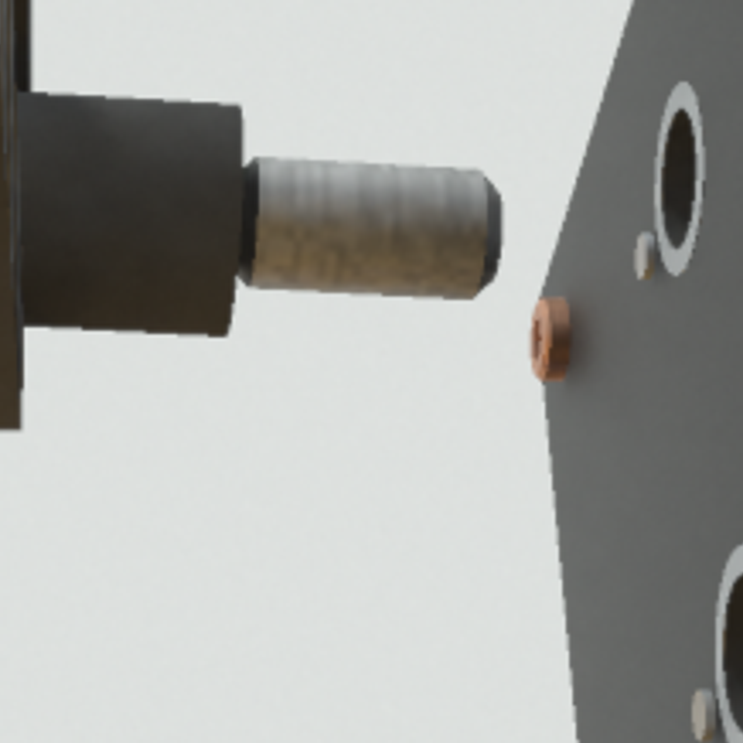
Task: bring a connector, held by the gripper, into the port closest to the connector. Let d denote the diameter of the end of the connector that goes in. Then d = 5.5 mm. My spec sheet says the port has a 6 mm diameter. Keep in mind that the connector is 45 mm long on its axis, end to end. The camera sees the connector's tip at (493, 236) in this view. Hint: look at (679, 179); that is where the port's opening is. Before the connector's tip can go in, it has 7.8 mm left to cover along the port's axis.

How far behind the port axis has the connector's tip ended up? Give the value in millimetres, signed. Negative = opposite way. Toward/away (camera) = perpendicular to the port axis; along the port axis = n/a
-0.3
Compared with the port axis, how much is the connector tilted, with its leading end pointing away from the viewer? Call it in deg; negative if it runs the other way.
+1
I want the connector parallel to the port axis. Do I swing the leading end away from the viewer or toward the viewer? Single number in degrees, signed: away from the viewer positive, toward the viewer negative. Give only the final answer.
-1
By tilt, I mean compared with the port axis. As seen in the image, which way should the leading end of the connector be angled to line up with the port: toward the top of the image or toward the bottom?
top
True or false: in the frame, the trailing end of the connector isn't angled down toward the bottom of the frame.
True
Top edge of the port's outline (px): (682, 107)
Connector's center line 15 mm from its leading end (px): (136, 216)
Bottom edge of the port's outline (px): (676, 249)
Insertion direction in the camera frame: [1.00, 0.02, 0.03]
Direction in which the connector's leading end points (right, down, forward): [1.00, 0.05, 0.05]
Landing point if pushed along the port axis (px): (678, 240)
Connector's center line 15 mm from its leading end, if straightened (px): (135, 228)
